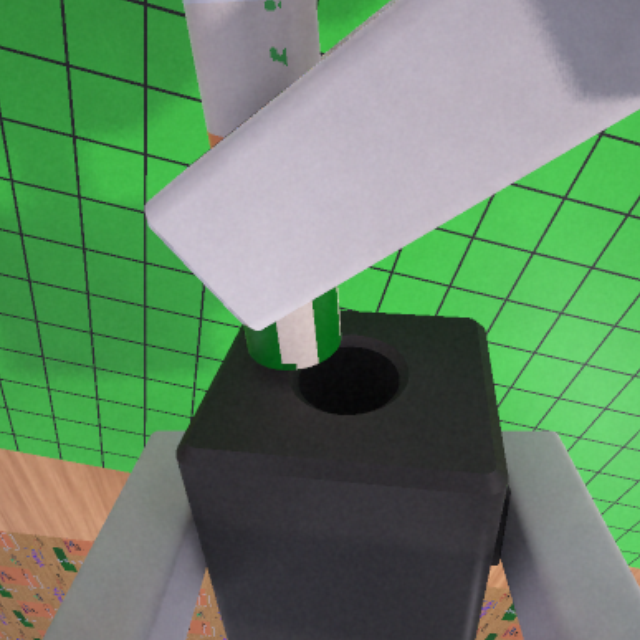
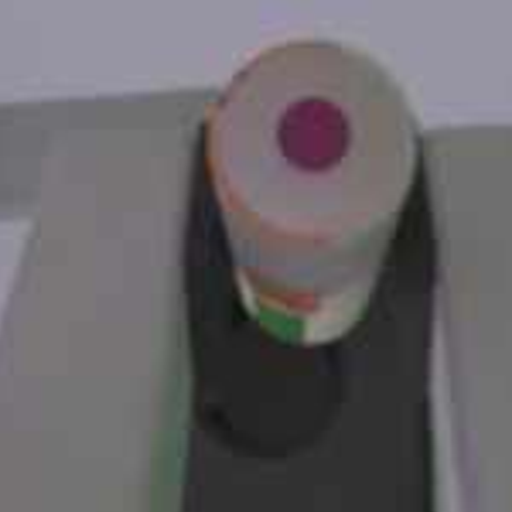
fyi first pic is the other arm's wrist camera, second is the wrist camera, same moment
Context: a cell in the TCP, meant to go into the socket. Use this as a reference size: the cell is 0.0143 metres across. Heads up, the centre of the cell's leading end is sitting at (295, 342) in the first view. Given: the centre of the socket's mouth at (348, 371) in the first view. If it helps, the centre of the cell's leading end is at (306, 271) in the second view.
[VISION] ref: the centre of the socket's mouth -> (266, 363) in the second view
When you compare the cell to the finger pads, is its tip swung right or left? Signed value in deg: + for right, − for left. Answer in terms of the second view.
-1
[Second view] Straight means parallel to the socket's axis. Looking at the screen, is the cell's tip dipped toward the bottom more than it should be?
Yes
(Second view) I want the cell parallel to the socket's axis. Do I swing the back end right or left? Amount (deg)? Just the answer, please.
1° left
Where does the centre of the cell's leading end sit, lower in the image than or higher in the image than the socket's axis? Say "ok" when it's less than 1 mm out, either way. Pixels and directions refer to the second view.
higher
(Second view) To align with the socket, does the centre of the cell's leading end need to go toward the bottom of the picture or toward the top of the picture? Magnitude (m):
0.0088 m down
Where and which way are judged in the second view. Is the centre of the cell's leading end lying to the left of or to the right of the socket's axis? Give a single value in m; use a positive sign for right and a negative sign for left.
0.0042
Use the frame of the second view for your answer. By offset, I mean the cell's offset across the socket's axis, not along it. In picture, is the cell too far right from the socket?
Yes
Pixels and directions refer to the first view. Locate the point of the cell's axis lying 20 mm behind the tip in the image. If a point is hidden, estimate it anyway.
(279, 221)
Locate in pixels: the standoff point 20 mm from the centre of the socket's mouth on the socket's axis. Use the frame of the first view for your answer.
(345, 249)
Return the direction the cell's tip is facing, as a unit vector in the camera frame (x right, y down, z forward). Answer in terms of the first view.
[0.05, 0.87, 0.50]
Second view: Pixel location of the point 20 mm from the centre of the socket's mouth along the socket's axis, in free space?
(258, 347)
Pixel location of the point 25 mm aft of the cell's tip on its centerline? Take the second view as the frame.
(309, 219)
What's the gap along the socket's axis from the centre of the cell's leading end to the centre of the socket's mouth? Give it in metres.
0.0015 m
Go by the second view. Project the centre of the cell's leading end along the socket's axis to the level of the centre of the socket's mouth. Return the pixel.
(306, 273)
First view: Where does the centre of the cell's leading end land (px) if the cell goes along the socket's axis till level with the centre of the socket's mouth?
(295, 349)
